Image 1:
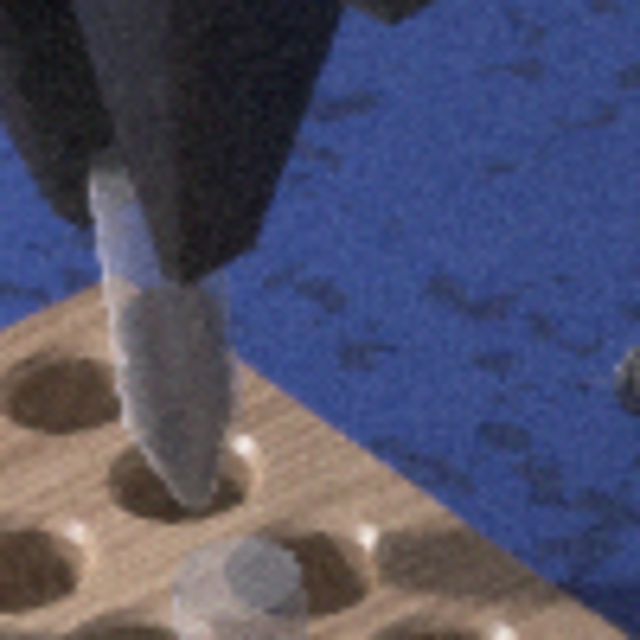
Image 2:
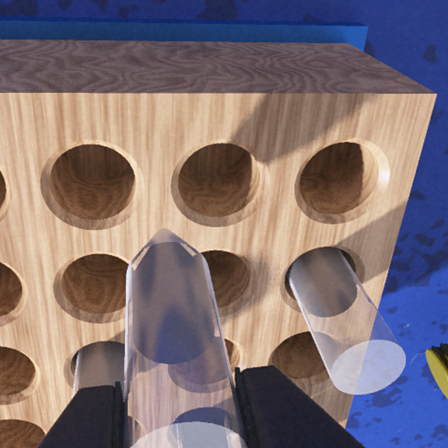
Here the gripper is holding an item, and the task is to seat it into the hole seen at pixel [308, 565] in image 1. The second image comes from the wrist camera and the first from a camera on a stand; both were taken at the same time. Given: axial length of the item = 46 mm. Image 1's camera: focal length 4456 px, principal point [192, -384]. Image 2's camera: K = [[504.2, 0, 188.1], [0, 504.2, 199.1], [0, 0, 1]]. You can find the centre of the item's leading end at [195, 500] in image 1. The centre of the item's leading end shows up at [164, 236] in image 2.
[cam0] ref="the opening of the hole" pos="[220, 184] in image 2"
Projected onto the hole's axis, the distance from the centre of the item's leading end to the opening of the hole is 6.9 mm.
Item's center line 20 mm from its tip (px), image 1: [176, 358]
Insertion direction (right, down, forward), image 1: [0.12, 0.90, 0.42]
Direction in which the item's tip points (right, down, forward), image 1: [0.11, 0.90, 0.42]
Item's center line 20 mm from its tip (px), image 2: [171, 306]
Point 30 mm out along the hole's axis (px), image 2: [252, 279]
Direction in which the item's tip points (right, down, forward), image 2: [-0.10, -0.48, 0.87]
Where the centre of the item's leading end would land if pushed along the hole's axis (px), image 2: [162, 217]
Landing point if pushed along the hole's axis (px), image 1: [202, 548]
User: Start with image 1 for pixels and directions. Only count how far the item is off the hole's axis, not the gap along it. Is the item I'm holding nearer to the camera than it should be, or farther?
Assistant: It's farther than it should be.
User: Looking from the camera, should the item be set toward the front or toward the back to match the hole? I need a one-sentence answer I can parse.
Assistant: It should be set toward the front.
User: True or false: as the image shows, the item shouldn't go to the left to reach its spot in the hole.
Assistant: True
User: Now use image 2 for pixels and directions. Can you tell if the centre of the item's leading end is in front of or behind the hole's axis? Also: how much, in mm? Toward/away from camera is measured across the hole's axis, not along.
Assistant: 4.5 mm behind
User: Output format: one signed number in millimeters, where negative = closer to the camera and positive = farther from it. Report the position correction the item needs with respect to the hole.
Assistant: -4.5
